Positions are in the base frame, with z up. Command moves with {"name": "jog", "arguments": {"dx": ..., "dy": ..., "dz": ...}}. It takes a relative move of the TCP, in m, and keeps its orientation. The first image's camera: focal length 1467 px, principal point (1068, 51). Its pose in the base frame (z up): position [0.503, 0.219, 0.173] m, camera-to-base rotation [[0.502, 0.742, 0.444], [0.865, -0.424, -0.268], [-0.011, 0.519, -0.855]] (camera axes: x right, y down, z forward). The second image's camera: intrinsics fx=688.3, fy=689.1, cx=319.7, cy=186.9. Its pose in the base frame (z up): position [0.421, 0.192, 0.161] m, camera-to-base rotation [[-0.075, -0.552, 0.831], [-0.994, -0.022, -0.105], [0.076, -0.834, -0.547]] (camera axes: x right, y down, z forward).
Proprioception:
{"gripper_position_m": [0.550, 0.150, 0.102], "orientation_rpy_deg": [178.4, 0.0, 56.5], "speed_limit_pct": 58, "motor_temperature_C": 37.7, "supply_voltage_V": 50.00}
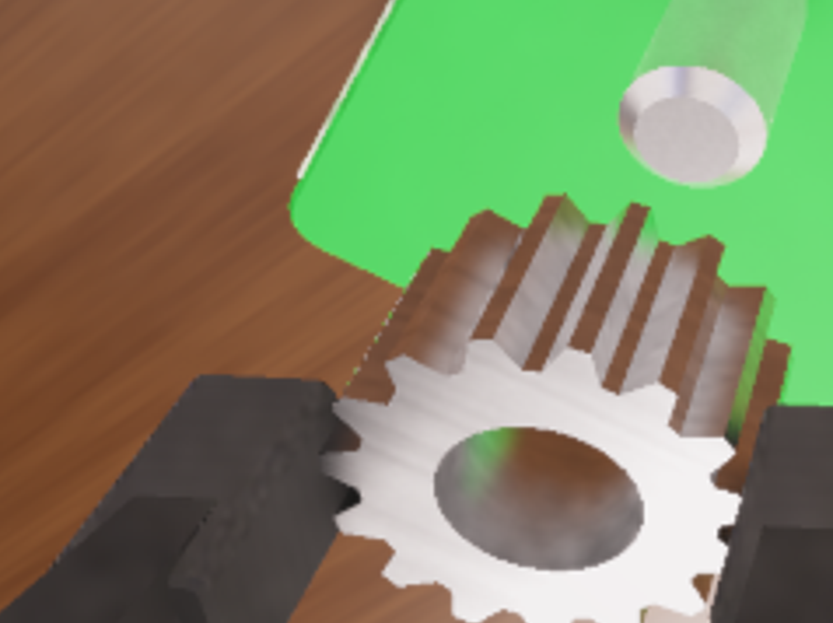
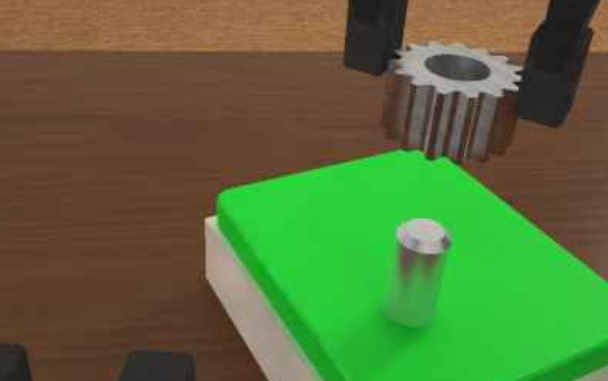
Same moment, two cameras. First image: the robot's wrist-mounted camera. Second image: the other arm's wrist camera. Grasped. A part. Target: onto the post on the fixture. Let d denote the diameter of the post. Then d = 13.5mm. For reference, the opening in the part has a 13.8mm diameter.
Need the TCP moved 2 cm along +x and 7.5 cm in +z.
{"name": "jog", "arguments": {"dx": 0.020, "dy": 0.000, "dz": 0.075}}
